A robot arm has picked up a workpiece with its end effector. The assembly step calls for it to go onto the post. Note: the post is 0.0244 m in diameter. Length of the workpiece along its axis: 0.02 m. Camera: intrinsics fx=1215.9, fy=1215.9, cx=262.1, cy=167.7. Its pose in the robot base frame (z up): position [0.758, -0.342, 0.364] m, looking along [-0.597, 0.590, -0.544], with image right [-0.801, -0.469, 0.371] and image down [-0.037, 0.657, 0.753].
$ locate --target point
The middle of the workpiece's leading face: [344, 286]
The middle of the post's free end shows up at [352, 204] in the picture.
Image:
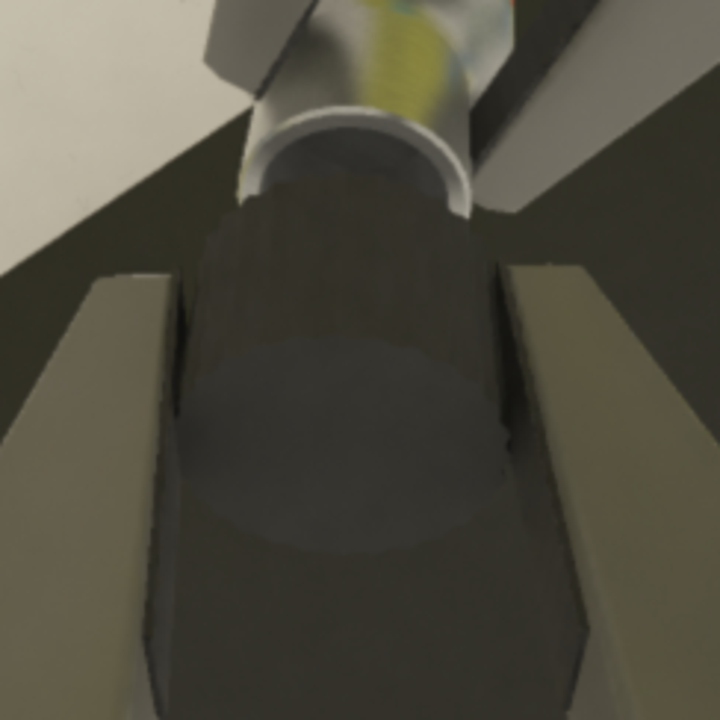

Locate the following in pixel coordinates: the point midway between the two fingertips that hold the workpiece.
[337, 303]
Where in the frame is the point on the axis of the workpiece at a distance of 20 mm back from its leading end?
[338, 452]
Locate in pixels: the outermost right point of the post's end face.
[464, 215]
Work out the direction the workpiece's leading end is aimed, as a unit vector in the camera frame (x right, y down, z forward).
[0.08, -0.62, 0.78]
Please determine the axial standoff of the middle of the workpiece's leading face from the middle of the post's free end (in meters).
0.0125 m
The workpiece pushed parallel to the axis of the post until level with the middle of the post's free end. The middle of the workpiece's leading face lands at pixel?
[352, 203]
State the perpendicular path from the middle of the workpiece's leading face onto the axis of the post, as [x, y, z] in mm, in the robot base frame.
[0.0, 0.1, 0.0]
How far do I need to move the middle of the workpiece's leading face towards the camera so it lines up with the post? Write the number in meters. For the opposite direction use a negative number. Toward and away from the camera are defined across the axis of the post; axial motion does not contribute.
-0.0001
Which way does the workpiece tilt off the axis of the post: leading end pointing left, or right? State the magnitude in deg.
Left, 2°
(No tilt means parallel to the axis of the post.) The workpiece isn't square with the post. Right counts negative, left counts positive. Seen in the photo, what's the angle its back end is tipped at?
-2°
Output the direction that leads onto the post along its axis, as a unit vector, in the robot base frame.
[-0.54, 0.00, -0.84]
